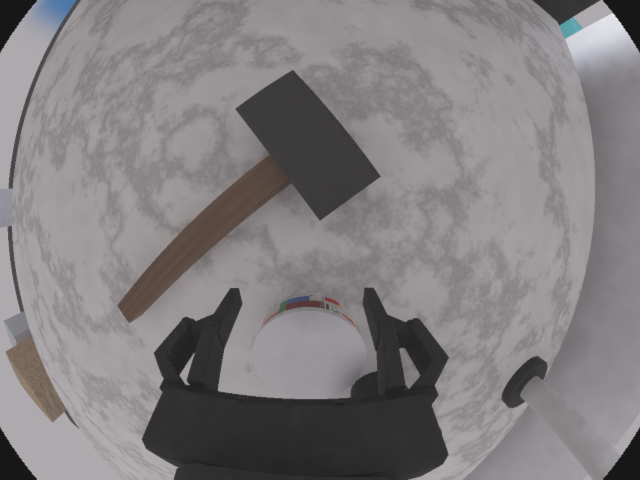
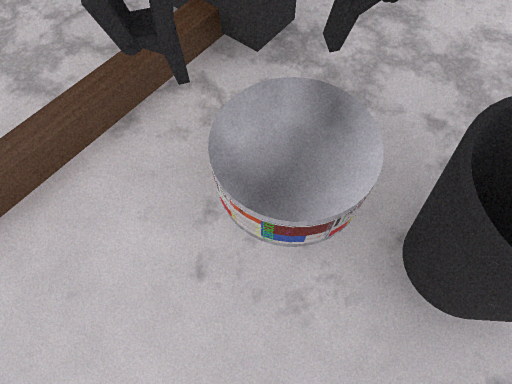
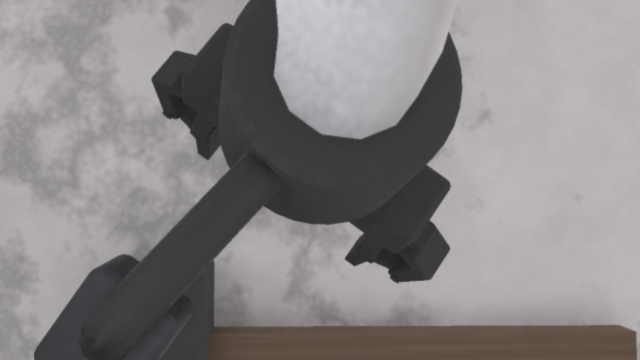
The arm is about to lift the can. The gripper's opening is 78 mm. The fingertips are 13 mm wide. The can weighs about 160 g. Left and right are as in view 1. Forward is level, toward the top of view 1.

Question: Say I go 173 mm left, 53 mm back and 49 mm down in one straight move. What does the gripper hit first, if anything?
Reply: The can
